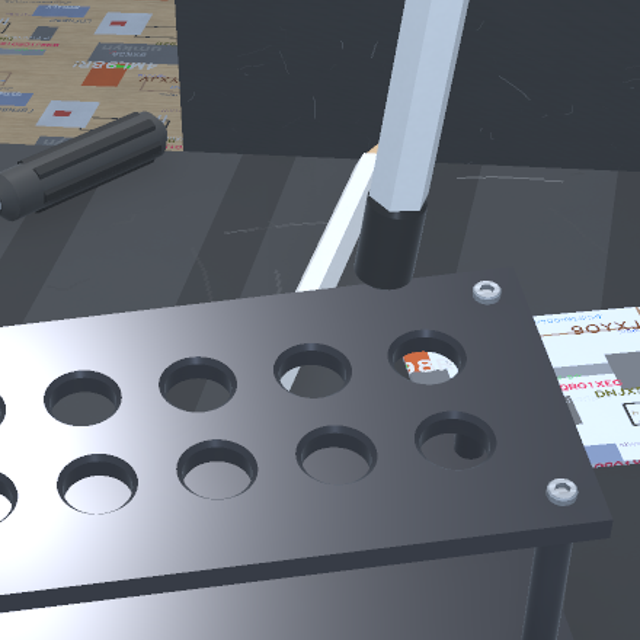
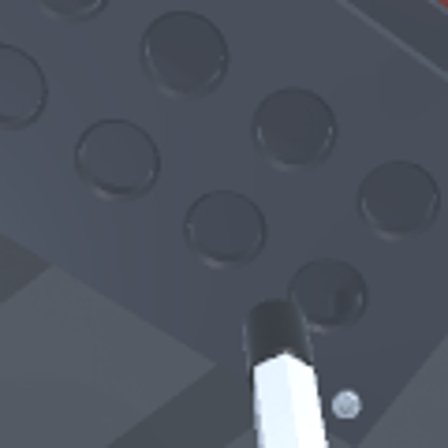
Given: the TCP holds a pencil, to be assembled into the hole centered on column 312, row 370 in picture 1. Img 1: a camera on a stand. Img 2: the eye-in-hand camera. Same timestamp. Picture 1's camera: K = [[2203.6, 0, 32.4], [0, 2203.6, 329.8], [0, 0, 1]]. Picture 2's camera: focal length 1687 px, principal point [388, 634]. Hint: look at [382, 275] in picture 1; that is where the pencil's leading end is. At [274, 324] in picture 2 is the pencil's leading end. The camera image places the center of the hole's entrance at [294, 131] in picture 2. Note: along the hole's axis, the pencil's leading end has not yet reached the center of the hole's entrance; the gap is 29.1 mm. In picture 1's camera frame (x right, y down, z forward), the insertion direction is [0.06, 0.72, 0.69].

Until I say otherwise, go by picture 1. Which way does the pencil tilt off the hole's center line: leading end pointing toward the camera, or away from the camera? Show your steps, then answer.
If it were straight, the pencil would be seen about 47° from end-on
It's seen about 50° from end-on
Its back end leans 50 - 47 = 3° away from the camera, so its leading end points toward the camera
Answer: toward

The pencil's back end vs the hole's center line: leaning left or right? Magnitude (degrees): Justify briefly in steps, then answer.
Leading end at [382, 275]
30 mm back along its center line: [418, 92]
If it were straight, that would be at [394, 96]
The difference has a component of 24.7 px right
At about 8.22 px/mm, that's 24.7 / 8.22 = 3.0 mm
Its back end leans asin(3.0 / 30) = 6° that way, so its leading end points left
Answer: 6° right

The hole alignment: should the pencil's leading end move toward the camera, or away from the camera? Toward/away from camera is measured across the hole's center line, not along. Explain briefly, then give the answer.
Picture 1: leading end at [382, 275], hole at [312, 370]
Picture 2: leading end at [274, 324], hole at [294, 131]
Let g be the gap along the axis, d the offset away from picture 1's camera, and s the offset to the right in picture 1
s ≈ 8.9 mm
In picture 1 it looks 12.9 mm out along the axis: 0.71 g + 0.71 d - 0.01 s = 12.9
In picture 2 it looks 22.8 mm out along the axis: 0.34 g - 0.67 d + 0.66 s = 22.8
Solving: g = 28.9 mm, d = -10.6 mm
Answer: away

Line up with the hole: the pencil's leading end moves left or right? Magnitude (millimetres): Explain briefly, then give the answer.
Leading end at [382, 275], hole at [312, 370]
Gap along the axis ≈ 29.1 mm
Pushed straight in, it lands at [372, 426]
Its miss has a component of 62.7 px right
Scale that way ≈ 7.03 px/mm
Offset = 62.7 / 7.03 = 8.9 mm
Answer: 8.9 mm left

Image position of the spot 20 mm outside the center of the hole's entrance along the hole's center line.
[316, 269]

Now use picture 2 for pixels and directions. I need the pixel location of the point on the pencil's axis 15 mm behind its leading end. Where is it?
[283, 387]

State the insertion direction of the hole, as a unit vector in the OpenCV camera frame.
[-0.03, -0.59, 0.81]

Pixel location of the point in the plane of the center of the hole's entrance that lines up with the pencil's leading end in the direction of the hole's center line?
[280, 230]

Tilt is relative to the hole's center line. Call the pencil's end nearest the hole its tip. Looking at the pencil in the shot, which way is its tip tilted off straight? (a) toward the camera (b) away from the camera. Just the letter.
a
